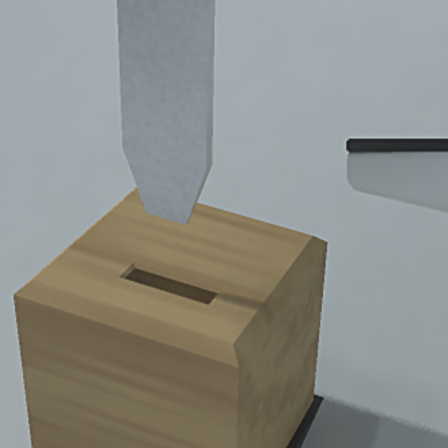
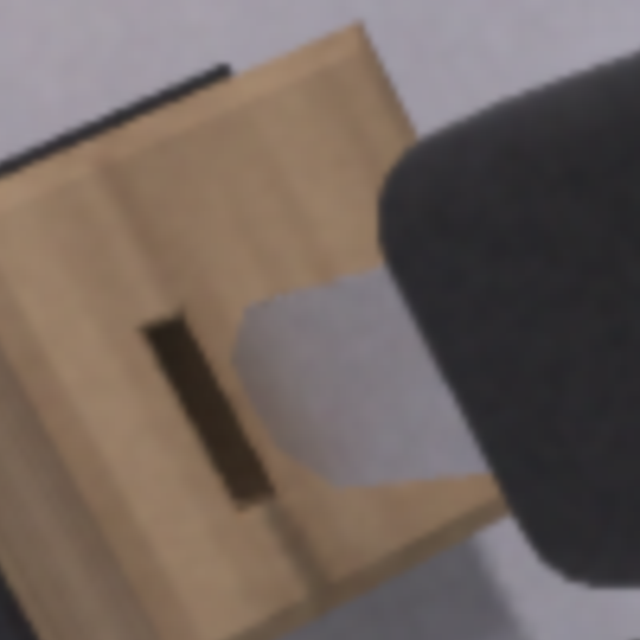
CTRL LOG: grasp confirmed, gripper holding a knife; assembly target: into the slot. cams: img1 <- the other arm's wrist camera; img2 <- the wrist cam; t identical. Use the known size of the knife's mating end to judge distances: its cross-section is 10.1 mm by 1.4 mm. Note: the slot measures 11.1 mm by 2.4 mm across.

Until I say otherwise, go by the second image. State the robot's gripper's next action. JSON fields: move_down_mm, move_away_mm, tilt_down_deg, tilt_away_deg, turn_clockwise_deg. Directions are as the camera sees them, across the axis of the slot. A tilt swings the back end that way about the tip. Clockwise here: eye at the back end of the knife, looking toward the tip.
{"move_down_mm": 0.2, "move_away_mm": 0.2, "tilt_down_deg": 0, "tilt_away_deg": 0, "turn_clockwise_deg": 0}
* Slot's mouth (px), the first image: (171, 283)
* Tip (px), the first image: (167, 217)
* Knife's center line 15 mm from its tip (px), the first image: (166, 98)
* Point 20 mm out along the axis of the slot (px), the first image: (169, 135)
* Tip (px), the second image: (258, 401)
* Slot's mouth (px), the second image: (213, 413)
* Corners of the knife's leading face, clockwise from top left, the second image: (229, 362), (241, 356), (286, 441), (274, 447)
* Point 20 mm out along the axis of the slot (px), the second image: (323, 392)
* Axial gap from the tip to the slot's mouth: 9 mm
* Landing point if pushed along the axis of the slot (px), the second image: (209, 411)
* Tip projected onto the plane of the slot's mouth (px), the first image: (168, 283)
